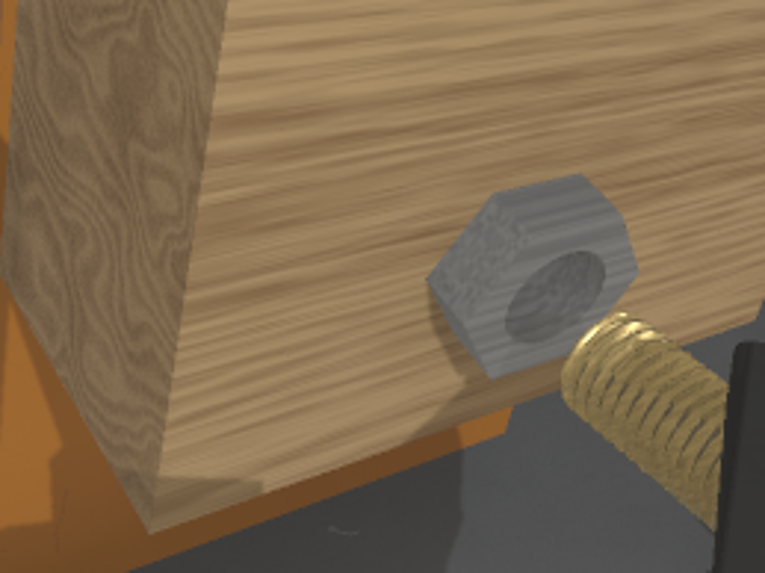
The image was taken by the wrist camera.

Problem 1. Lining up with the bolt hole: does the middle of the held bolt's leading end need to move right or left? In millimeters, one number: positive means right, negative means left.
0.5
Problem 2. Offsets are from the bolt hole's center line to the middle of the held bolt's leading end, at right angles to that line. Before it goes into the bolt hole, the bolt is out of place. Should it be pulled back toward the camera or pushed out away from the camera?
Pushed out
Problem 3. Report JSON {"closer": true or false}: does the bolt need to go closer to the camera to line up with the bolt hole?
{"closer": false}
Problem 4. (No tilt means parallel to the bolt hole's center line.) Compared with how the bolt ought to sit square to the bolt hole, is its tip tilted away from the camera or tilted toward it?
Away from the camera
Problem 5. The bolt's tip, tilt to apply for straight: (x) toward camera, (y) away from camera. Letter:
x
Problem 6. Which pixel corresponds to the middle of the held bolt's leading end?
(603, 359)
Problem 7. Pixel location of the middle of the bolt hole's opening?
(556, 298)
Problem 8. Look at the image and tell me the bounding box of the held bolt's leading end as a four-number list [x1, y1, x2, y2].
[558, 310, 647, 408]
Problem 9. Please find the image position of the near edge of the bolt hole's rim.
(534, 273)
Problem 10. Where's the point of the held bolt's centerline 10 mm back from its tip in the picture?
(665, 410)
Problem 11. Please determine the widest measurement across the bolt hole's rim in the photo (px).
121
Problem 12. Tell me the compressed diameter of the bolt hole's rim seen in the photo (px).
64
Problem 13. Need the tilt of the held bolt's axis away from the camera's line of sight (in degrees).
53
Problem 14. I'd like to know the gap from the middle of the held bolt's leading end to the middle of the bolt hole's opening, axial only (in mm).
12.2
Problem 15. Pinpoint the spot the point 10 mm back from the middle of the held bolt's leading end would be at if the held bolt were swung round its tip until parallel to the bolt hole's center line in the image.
(661, 425)
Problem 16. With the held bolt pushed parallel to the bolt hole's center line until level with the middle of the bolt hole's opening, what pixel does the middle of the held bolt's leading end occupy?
(539, 286)
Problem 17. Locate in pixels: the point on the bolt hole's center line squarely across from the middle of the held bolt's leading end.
(620, 370)
